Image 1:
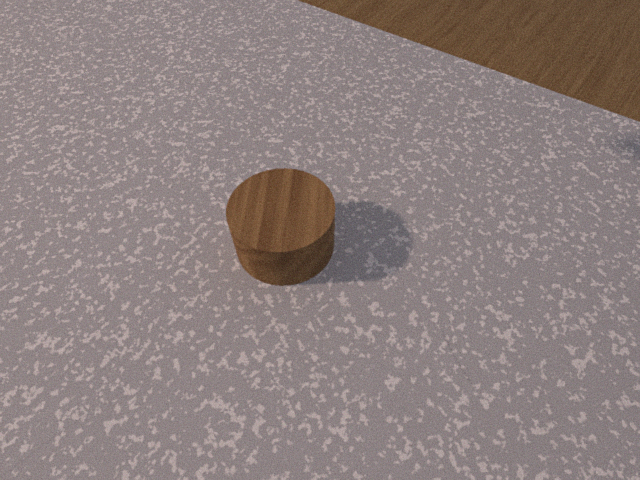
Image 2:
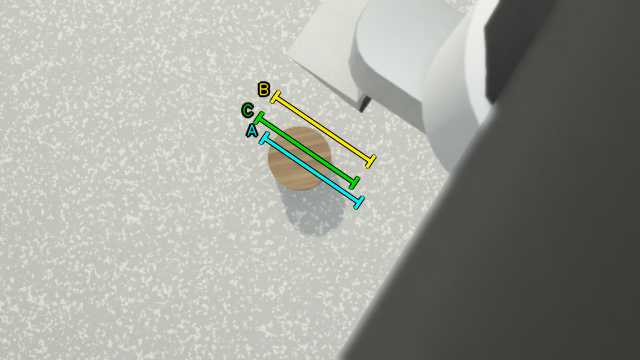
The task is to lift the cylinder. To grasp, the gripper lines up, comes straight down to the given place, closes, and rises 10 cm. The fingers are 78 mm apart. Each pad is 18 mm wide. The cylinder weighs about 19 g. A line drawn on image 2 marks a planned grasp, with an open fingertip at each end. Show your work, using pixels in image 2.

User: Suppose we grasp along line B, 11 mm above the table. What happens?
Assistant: Open fingertips: (275, 96) and (370, 161)
Way in: clear.
The fingers overlap it by 13 mm from their tips.
They meet a corner or a slope.
That's too steep for friction to hold.
Answer: It slips out as the fingers close.
